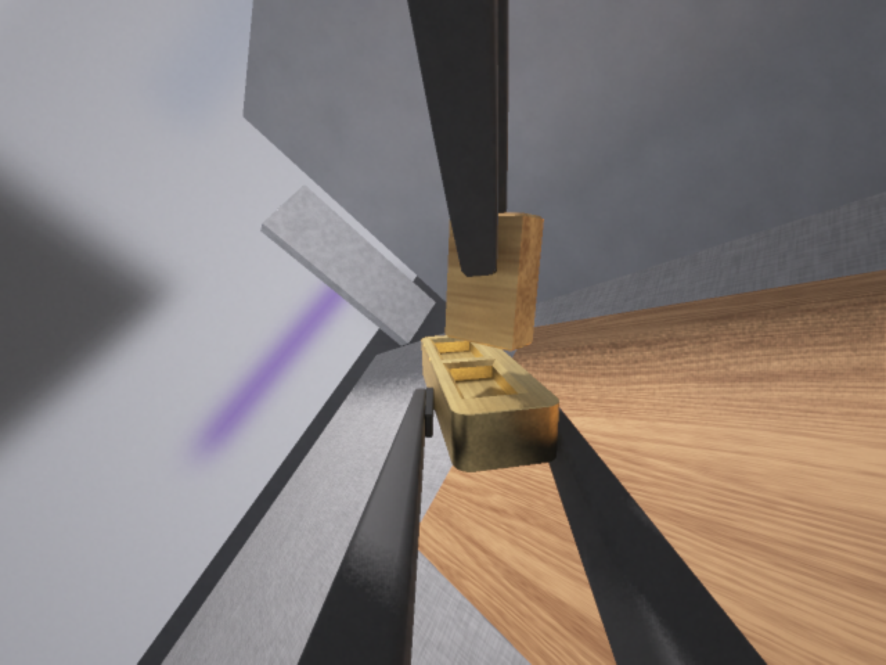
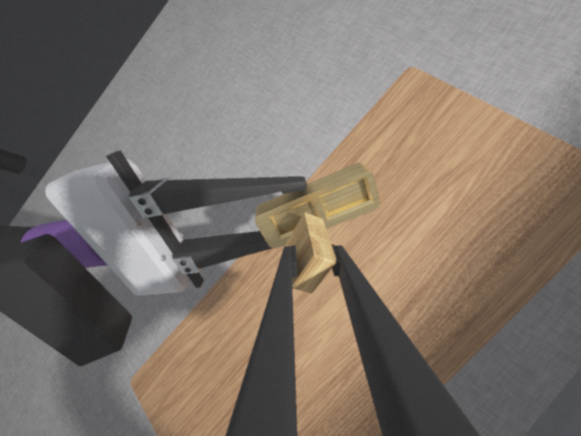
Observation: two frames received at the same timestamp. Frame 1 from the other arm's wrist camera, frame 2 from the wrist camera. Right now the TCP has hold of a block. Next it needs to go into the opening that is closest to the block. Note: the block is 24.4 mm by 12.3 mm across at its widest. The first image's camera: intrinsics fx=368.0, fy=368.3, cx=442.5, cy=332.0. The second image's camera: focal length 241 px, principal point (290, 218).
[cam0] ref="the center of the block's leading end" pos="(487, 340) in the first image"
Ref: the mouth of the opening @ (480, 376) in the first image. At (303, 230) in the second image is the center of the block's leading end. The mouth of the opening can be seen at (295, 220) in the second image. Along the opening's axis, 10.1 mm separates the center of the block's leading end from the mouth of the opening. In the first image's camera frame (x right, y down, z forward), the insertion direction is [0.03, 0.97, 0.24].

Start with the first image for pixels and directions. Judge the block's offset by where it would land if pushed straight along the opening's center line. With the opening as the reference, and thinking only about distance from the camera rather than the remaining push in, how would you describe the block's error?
Further from the camera than the target
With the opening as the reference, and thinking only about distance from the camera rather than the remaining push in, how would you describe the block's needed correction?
Closer to the camera
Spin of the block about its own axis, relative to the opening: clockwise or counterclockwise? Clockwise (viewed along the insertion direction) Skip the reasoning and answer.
counterclockwise
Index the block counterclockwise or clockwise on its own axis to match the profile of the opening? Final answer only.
clockwise
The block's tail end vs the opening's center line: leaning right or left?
right
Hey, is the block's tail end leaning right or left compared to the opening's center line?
right
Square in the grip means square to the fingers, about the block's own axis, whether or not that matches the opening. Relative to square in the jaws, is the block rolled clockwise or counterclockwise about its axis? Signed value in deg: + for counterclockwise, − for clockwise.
-26
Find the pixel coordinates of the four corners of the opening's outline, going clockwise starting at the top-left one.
(448, 364), (492, 360), (521, 390), (466, 396)
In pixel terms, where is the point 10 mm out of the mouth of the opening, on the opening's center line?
(480, 345)
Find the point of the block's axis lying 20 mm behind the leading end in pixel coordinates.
(491, 276)
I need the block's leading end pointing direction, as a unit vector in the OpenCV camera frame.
[-0.04, 0.97, 0.22]
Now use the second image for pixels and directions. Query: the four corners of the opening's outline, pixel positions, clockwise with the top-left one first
(270, 218), (310, 202), (319, 221), (281, 236)
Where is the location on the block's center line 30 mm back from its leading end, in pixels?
(311, 265)
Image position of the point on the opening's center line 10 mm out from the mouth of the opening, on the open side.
(296, 228)
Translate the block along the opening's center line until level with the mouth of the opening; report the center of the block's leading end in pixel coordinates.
(302, 221)
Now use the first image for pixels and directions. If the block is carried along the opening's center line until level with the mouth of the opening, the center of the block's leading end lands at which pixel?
(487, 371)
